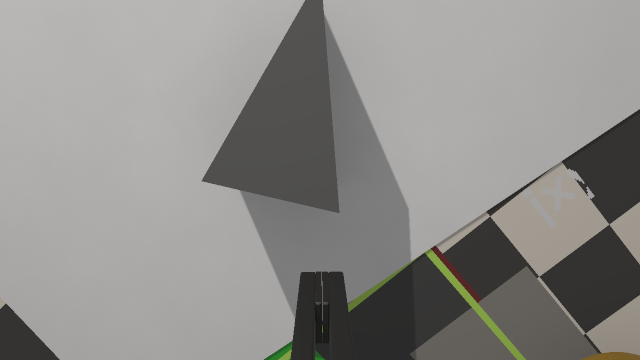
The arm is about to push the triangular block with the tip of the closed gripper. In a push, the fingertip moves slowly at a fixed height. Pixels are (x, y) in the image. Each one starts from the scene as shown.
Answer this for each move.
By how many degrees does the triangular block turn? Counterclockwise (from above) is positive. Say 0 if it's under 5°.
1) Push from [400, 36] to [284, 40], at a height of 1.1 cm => 31
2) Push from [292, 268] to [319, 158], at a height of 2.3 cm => 22
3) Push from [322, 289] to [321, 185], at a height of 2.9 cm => 15
